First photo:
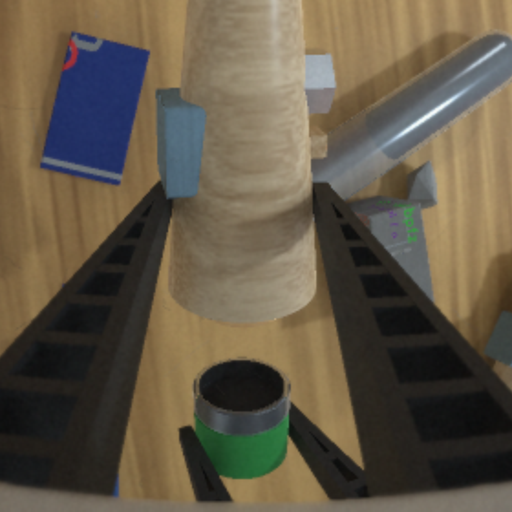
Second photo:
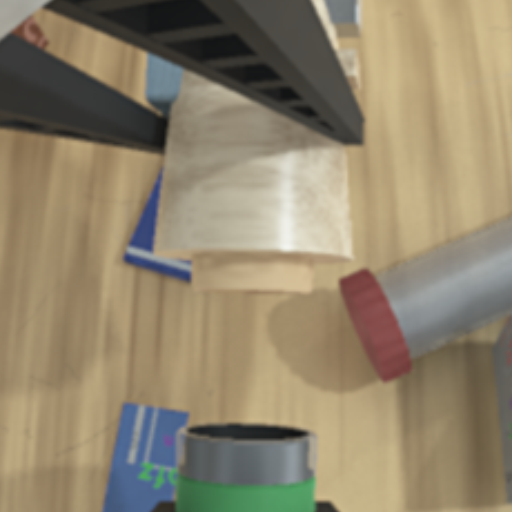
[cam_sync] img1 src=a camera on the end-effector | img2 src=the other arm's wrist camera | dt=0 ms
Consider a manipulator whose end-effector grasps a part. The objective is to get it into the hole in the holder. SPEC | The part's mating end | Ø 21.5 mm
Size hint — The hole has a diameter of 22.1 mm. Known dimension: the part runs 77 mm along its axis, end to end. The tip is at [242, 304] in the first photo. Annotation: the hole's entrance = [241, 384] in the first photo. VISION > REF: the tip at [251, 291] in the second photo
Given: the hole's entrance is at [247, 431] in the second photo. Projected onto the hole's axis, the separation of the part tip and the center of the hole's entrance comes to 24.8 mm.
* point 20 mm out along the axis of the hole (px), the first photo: [241, 321]
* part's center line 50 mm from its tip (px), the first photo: [243, 103]
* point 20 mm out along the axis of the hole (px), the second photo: [250, 319]
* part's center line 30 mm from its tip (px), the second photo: [256, 125]
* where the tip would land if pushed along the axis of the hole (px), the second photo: [247, 431]
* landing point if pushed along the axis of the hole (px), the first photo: [241, 384]
